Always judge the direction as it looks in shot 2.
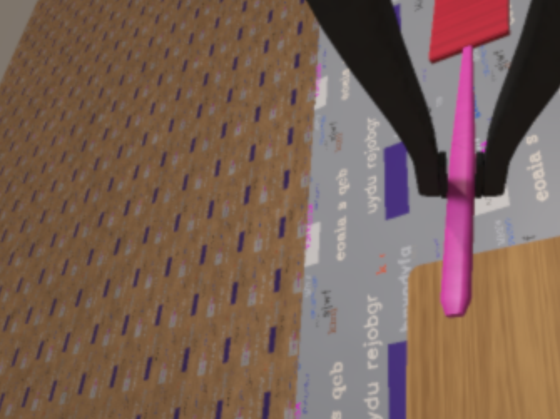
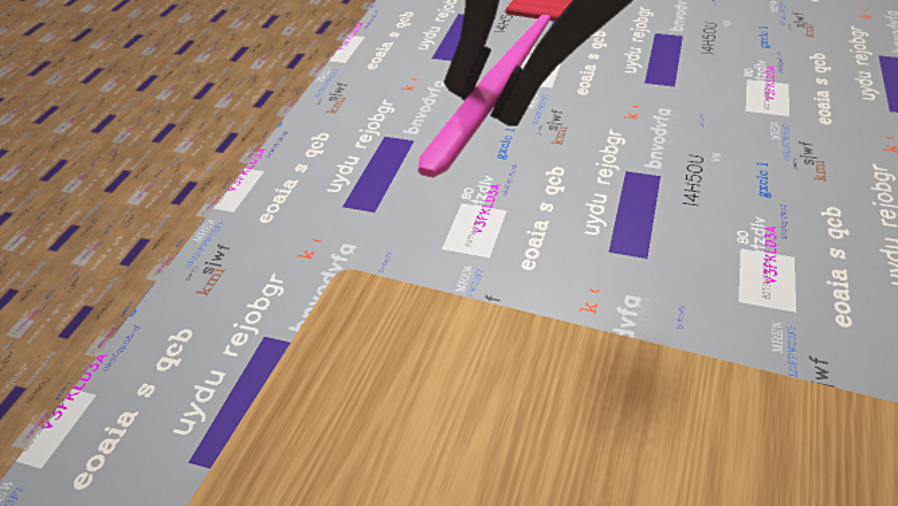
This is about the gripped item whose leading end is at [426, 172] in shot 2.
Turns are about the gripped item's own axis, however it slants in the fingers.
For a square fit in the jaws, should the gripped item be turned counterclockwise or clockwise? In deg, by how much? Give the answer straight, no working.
25.1° clockwise

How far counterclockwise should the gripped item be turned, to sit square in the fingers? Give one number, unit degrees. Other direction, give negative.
-25.1
